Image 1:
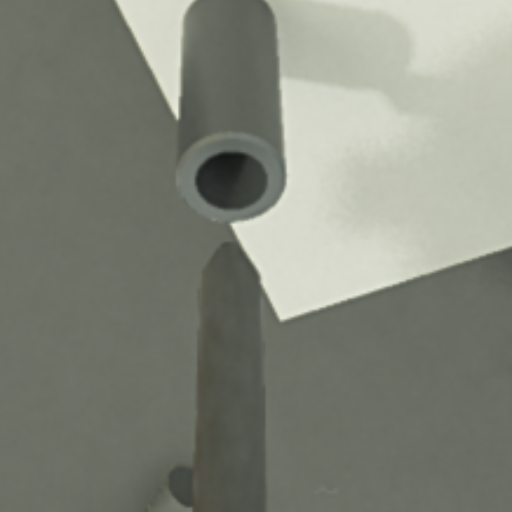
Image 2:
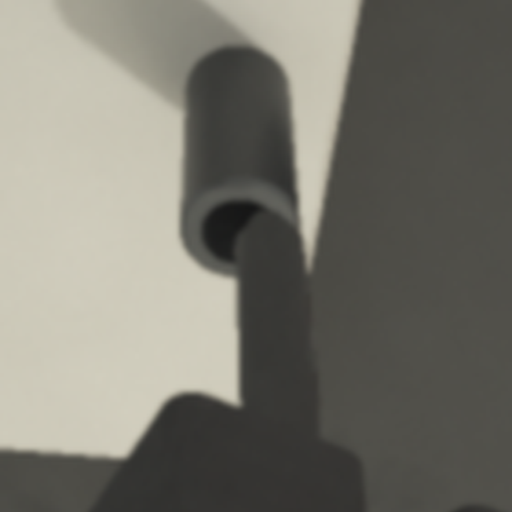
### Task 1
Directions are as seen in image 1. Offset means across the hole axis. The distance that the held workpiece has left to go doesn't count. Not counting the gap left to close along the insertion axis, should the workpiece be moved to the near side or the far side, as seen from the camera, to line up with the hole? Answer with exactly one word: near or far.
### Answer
near
